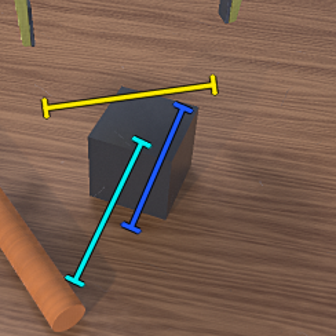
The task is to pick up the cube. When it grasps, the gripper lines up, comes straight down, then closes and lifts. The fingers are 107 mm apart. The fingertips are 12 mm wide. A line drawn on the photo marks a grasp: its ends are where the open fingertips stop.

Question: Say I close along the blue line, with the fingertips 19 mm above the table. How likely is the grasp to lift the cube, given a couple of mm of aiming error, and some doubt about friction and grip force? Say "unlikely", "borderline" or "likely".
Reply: likely
